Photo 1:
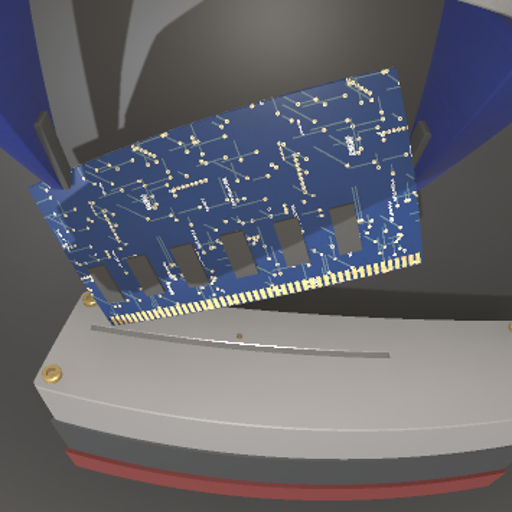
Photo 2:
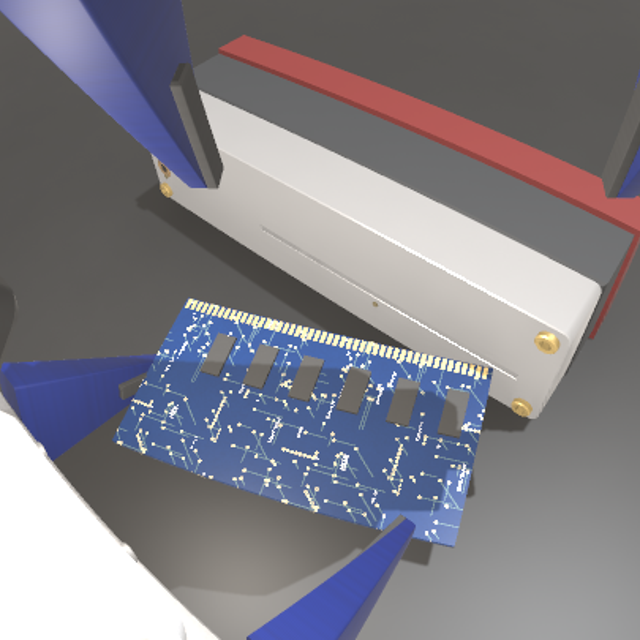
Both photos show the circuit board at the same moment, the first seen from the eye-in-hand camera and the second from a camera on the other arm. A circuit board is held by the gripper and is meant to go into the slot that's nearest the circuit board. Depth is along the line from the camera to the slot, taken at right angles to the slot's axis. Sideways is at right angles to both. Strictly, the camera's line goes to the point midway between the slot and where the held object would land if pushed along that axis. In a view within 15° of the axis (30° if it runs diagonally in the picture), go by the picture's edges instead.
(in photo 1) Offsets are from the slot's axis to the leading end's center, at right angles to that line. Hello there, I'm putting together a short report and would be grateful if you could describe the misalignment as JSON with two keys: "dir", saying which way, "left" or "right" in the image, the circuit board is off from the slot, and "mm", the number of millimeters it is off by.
{"dir": "right", "mm": 3.8}
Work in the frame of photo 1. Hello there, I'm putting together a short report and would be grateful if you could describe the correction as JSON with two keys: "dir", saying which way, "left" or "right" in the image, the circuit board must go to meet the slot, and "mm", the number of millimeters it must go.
{"dir": "left", "mm": 3.8}
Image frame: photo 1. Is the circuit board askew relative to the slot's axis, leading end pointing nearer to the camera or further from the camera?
Nearer
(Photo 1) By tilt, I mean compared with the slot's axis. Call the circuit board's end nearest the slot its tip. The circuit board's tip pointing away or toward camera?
toward
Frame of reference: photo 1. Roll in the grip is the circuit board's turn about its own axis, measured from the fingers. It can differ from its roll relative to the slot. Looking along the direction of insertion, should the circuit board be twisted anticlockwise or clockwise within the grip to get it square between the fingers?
anticlockwise
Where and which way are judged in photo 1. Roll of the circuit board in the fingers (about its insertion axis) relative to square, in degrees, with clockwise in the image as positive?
6.0°
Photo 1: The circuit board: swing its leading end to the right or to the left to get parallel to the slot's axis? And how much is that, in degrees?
Left, 20.8°
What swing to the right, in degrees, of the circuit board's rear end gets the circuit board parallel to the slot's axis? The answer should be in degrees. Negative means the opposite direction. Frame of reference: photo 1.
20.8
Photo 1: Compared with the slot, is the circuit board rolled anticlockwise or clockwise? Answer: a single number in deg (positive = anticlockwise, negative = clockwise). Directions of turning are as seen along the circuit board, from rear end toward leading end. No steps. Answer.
0.8
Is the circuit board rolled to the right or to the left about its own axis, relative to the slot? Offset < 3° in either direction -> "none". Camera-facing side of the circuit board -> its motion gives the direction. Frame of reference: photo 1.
none
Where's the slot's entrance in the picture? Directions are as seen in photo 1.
(238, 346)
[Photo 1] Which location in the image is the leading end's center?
(254, 299)
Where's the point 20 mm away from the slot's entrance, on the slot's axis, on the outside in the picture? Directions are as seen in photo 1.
(240, 299)
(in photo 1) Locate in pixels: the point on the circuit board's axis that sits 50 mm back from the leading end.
(188, 136)
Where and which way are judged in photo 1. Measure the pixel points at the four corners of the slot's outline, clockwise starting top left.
(97, 325), (384, 352), (385, 357), (95, 330)
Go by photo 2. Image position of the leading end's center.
(330, 333)
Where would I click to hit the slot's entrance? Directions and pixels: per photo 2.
(375, 295)
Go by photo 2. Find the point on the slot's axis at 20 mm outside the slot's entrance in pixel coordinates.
(333, 339)
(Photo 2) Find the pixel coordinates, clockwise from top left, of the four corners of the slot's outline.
(264, 227), (511, 371), (510, 376), (265, 232)
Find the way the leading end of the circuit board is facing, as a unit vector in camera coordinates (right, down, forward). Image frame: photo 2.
[0.25, -0.74, 0.63]
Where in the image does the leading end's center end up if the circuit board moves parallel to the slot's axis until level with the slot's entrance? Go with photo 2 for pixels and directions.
(366, 296)
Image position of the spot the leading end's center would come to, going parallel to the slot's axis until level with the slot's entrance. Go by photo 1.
(250, 339)
